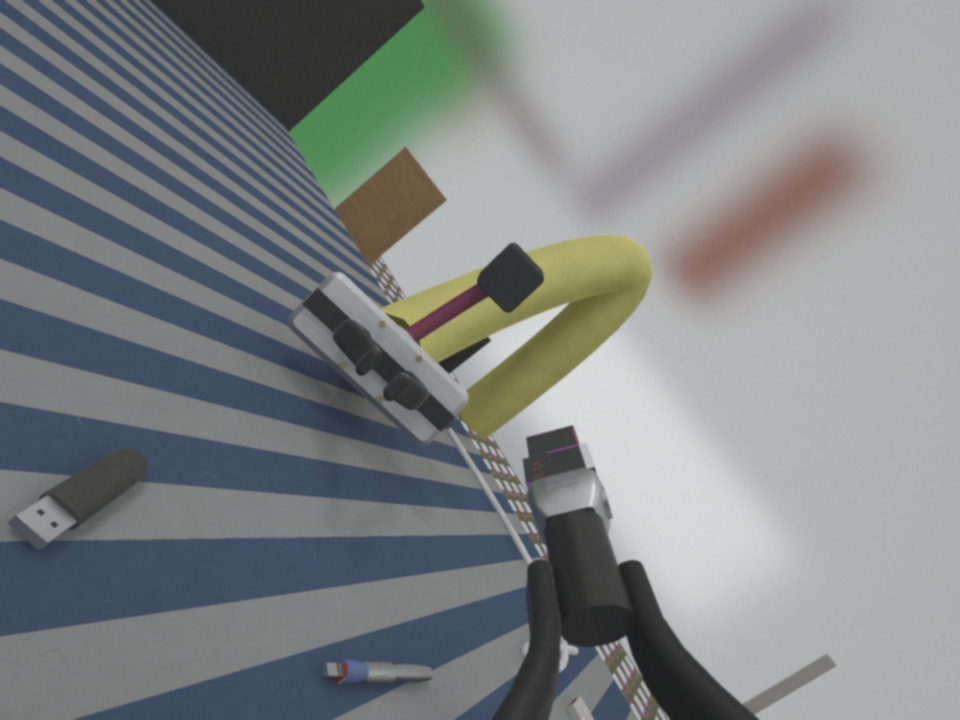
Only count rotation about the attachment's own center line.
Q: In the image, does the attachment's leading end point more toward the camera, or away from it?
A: away

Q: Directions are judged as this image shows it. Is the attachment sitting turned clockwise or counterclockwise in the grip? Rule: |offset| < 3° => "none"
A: counterclockwise

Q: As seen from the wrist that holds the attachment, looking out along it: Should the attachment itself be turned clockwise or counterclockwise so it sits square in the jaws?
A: clockwise

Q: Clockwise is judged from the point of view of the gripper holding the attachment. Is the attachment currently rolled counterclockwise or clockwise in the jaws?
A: counterclockwise

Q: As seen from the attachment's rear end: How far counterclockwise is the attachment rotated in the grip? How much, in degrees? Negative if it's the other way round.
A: 17
